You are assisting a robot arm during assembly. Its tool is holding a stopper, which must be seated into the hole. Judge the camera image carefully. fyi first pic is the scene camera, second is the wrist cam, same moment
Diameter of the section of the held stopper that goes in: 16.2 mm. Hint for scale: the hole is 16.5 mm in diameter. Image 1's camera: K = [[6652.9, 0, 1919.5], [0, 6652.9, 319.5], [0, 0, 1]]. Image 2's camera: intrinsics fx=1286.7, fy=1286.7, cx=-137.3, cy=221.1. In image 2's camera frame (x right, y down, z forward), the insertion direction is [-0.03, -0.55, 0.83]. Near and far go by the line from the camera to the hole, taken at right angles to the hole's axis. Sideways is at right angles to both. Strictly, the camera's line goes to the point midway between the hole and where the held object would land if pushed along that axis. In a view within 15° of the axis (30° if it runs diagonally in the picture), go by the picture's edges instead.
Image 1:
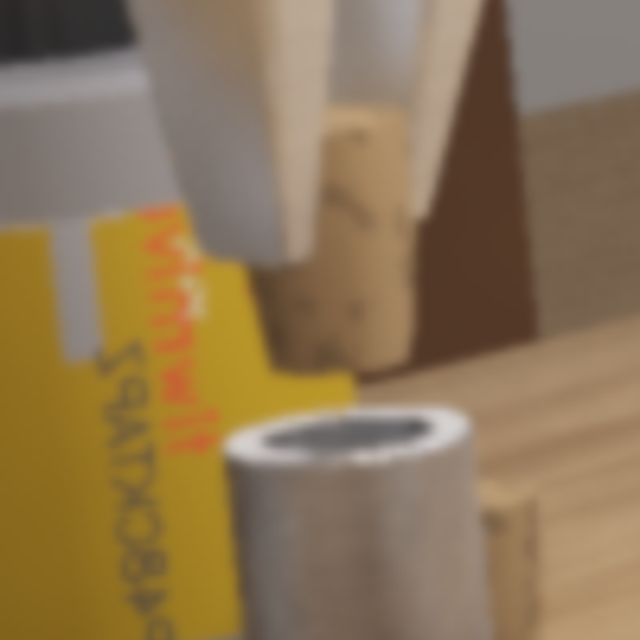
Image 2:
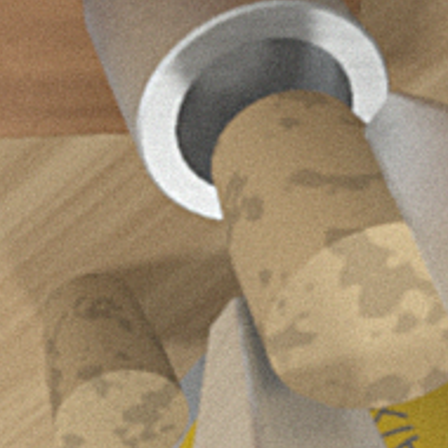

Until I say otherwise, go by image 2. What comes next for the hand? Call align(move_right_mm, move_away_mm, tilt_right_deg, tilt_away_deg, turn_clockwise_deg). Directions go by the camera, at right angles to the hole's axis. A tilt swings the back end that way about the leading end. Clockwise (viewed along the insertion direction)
align(0.0, 0.0, 0, 0, 0)
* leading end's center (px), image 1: [339, 361]
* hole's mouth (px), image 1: [347, 433]
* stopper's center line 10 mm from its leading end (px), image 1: [329, 259]
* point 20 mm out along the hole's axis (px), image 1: [325, 227]
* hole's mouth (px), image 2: [263, 118]
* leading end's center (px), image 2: [286, 156]
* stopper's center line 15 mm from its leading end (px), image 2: [345, 254]
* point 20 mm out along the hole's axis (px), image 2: [337, 240]
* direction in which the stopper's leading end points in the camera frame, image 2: [-0.03, -0.55, 0.83]
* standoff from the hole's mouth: 0.70 cm
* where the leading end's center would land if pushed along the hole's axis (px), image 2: [263, 118]
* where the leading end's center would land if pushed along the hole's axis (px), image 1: [347, 433]
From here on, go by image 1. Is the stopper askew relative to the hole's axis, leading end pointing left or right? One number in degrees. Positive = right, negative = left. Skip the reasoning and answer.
-0.1
